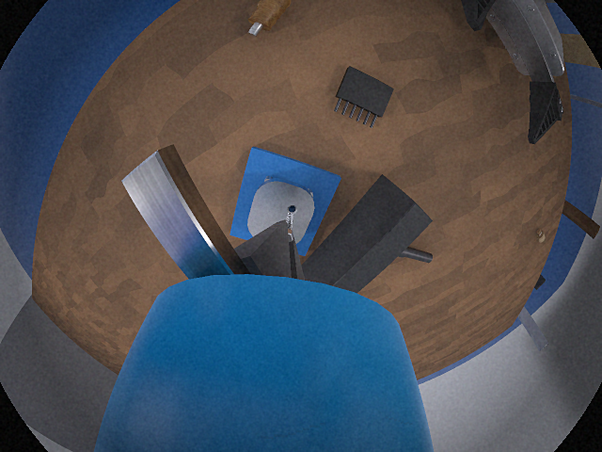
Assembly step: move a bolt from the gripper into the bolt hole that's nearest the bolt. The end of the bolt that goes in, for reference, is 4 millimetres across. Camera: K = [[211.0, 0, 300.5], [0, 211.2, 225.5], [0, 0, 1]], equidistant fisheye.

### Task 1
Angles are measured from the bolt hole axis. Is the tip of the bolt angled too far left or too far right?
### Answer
Too far right
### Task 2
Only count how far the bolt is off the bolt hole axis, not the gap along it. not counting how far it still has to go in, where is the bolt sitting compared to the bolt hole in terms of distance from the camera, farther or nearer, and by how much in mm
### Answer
nearer, 2 mm
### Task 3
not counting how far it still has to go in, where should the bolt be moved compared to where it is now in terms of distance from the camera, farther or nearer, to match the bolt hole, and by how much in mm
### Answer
farther, 2 mm
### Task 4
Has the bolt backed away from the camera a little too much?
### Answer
No
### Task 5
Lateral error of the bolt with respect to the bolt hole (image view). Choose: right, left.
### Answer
Left
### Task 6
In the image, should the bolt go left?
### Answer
No
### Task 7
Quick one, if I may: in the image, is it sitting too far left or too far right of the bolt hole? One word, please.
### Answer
left
